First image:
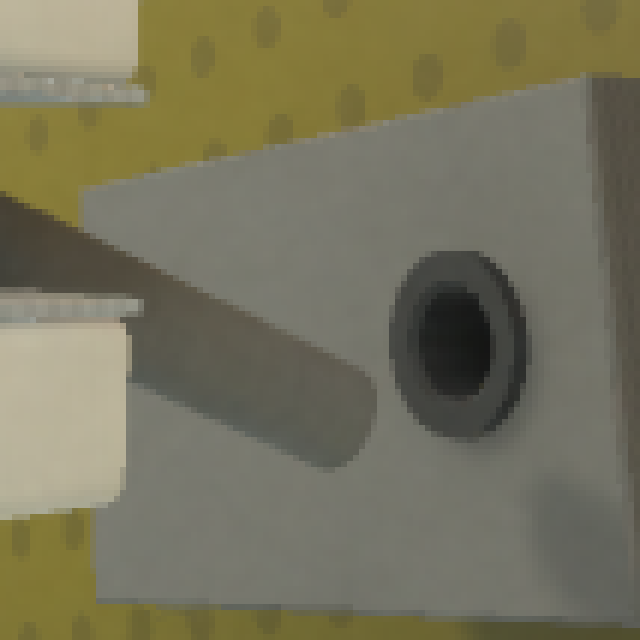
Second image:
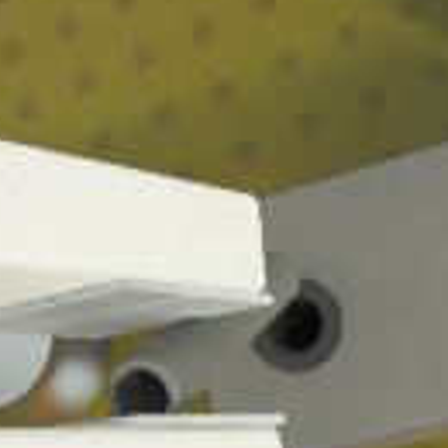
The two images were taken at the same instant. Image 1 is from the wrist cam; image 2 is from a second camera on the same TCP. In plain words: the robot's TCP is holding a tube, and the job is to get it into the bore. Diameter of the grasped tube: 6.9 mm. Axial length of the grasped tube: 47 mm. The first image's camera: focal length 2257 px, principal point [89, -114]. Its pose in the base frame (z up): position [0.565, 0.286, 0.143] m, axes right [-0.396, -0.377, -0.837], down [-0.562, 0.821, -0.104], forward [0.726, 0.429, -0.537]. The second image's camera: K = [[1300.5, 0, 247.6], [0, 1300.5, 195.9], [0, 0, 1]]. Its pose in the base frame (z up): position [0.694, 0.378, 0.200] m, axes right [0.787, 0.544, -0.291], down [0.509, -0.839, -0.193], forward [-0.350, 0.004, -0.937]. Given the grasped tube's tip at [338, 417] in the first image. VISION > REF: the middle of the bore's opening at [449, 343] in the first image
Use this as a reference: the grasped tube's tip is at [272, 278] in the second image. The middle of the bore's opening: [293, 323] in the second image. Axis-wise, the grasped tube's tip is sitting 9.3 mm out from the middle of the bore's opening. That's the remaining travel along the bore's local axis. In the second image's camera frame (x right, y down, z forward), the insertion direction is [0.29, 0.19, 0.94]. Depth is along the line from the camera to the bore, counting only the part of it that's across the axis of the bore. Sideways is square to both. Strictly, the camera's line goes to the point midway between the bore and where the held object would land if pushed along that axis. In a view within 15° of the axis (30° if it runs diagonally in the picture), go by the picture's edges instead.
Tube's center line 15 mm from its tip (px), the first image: [166, 335]
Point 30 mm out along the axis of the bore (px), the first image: [74, 346]
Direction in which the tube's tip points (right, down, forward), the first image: [0.76, 0.45, 0.47]
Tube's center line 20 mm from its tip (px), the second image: [227, 319]
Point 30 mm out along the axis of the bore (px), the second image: [221, 295]
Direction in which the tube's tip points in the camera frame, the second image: [0.26, -0.16, 0.95]
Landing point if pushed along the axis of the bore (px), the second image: [292, 288]
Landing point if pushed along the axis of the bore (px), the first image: [445, 414]
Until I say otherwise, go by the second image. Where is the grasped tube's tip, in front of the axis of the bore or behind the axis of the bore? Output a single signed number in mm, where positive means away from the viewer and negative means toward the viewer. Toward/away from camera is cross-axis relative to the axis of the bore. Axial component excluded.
+2
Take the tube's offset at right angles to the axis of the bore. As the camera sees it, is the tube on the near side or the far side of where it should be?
the far side
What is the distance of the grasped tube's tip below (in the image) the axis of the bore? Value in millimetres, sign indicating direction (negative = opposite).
-4
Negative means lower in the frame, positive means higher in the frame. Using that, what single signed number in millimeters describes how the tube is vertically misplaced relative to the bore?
+4 mm
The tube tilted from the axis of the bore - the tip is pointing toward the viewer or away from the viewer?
Away
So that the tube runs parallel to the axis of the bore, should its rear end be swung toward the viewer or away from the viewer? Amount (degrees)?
9° away
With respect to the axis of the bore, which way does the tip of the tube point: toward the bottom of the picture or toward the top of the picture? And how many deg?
18° up
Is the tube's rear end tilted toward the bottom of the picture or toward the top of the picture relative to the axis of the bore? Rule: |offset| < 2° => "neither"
Down
